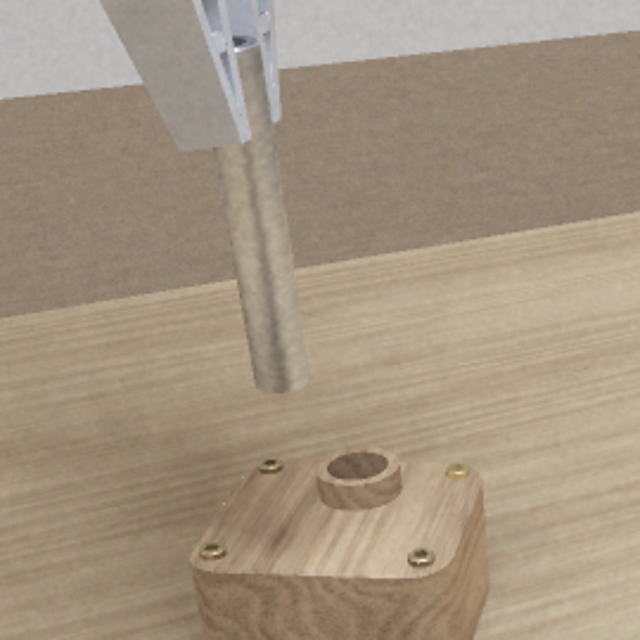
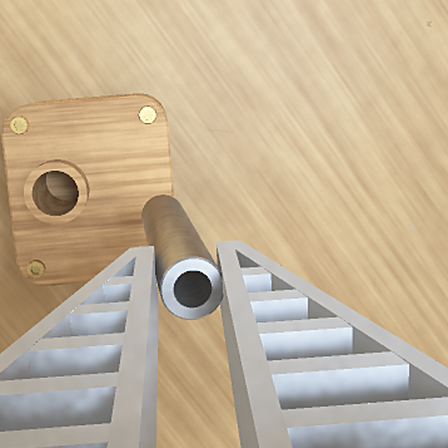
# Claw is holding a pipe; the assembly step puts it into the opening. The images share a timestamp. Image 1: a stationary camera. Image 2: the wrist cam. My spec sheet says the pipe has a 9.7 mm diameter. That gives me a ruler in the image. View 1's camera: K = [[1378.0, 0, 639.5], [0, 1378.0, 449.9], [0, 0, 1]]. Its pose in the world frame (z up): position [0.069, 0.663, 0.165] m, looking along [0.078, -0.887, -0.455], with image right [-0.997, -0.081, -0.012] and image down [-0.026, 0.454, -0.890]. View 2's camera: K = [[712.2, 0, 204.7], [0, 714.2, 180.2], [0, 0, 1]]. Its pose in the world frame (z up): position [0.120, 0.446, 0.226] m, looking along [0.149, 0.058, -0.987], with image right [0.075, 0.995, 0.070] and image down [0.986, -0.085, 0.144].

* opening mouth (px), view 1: (357, 465)
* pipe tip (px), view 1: (283, 380)
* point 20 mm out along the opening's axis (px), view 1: (347, 377)
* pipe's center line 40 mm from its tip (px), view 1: (247, 162)
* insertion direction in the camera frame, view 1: [0.01, 0.89, 0.45]
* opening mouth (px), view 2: (55, 193)
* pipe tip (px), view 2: (162, 215)
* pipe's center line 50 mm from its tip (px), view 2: (186, 272)
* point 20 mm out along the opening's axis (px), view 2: (44, 206)
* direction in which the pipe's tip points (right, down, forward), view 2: [-0.13, -0.14, 0.98]
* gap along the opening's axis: 32 mm
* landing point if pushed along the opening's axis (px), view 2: (161, 193)
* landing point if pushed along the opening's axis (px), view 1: (305, 536)
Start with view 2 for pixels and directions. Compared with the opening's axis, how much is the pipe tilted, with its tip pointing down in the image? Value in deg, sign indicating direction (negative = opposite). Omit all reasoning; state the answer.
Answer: 0
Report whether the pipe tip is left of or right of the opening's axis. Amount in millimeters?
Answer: right, 29 mm
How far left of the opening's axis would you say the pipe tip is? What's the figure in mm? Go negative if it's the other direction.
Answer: -29
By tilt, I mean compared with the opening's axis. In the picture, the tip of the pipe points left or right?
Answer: left
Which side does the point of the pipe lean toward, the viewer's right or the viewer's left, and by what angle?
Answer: The viewer's left, 4°
